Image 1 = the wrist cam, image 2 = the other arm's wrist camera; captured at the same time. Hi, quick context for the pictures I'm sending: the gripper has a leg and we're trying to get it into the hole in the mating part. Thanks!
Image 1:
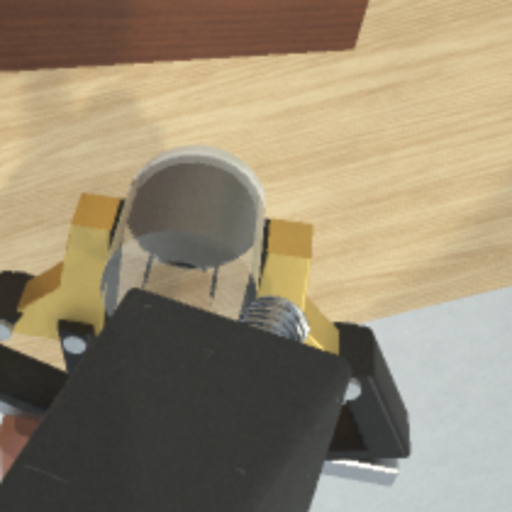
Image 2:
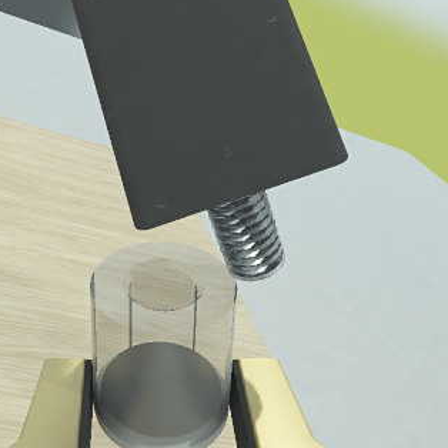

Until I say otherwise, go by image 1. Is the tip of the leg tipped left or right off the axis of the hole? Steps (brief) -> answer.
Tip at x=277, y=322
30 mm back along its center line: x=189, y=449
If it were straight, that would be at x=266, y=476
The difference has a component of 80.7 px left
At about 8.19 px/mm, that's 80.7 / 8.19 = 9.9 mm
Its rear end leans asin(9.9 / 30) = 19° that way, so its tip points right
So: right

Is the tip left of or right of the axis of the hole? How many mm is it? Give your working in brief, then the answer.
Tip at x=277, y=322, hole at x=176, y=295
Gap along the axis ≈ 3.3 mm
Pushed straight in, it lands at x=278, y=308
Its miss has a component of 102.3 px right
Scale that way ≈ 6.67 px/mm
Offset = 102.3 / 6.67 = 15.3 mm
So: right, 15.3 mm

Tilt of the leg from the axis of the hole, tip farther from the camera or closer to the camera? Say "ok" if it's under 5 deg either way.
ok

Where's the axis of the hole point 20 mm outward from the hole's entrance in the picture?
x=158, y=384

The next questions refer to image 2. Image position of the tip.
x=256, y=263

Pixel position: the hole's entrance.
x=163, y=282

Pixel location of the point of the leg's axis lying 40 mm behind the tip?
x=182, y=37

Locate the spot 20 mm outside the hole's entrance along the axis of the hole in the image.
x=165, y=173

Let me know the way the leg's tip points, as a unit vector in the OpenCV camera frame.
[0.33, 0.89, 0.31]

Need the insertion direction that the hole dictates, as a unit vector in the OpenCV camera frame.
[0.00, 0.94, 0.34]

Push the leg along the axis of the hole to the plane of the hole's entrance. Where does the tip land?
x=255, y=279

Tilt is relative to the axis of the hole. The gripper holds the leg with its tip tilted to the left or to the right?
The tip is tilted to the right.

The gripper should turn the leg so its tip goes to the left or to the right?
So the tip goes to the left.
